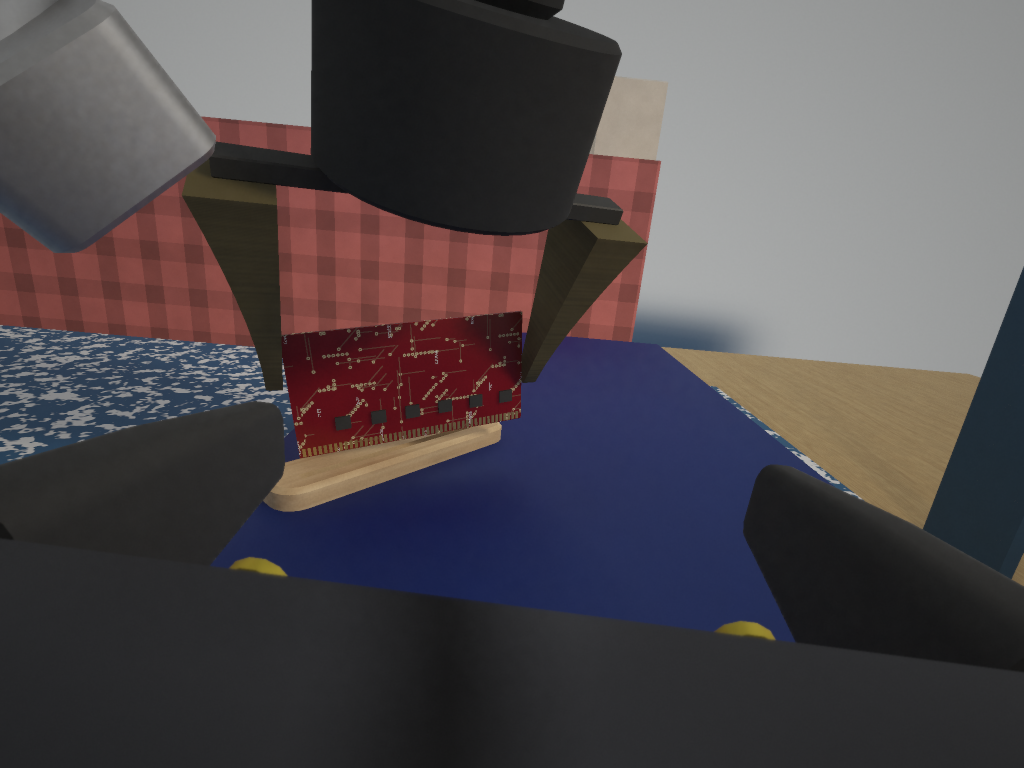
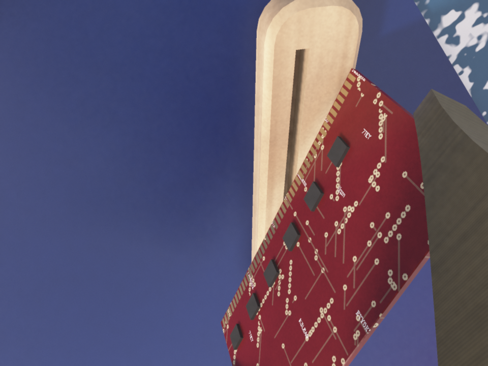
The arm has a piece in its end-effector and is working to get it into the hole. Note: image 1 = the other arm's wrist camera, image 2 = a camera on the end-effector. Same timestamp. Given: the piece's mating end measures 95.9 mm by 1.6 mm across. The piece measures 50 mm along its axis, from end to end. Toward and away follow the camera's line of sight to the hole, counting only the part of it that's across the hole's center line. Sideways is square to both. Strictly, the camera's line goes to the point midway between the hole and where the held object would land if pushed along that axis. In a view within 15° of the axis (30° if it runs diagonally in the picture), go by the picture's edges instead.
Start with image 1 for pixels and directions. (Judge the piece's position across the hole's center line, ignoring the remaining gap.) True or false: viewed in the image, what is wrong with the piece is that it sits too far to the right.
True

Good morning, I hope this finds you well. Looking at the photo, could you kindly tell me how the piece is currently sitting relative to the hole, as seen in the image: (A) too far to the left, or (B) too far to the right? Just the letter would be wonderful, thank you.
B

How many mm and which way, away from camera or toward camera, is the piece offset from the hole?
3.1 mm toward the camera.

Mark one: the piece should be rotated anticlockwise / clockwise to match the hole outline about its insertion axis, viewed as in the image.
anticlockwise

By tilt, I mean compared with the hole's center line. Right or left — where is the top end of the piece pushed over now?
It is pushed over to the left.

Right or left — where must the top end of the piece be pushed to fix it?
It must be pushed to the right.

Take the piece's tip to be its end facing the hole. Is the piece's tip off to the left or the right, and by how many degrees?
The right, 5°

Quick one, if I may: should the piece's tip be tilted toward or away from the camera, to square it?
Toward

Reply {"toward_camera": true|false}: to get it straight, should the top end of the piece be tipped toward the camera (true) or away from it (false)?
{"toward_camera": false}

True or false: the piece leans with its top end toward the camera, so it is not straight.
True
